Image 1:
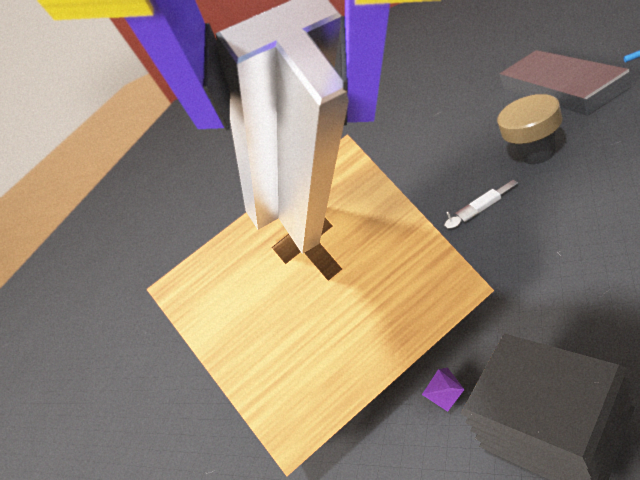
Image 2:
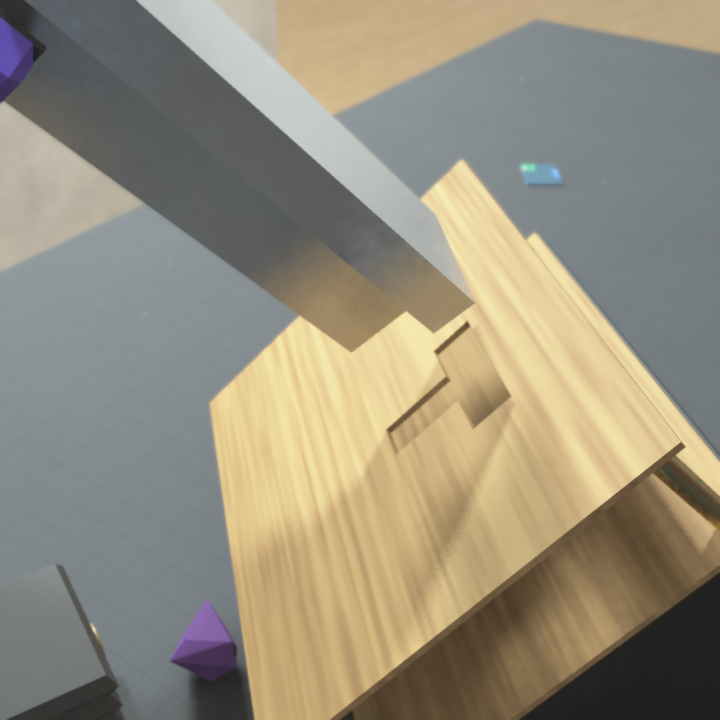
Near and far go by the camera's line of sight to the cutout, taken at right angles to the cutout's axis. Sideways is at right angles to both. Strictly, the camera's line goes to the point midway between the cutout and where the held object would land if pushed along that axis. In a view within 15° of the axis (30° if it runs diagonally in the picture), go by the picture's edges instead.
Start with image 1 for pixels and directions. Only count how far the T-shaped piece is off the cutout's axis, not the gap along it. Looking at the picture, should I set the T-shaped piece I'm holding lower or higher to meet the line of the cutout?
lower
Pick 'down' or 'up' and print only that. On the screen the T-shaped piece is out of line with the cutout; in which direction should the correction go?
down
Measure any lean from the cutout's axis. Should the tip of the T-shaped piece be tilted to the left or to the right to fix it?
The tip should be tilted to the right.
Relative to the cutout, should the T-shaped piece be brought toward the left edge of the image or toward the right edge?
It should be brought toward the right edge.
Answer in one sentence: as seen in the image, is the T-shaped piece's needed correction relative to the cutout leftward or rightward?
Its needed correction is rightward.
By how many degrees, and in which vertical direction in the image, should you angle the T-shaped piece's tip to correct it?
5° up
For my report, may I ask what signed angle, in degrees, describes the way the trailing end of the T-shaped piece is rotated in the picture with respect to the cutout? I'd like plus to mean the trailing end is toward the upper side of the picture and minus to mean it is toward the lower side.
+5°
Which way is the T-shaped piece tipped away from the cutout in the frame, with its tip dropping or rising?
dropping
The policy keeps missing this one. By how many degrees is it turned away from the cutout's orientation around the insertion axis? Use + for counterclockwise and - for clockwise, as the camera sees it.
-7°
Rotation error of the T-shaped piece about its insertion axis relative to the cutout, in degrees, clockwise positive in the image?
+7
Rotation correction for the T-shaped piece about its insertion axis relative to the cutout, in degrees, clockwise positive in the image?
-7
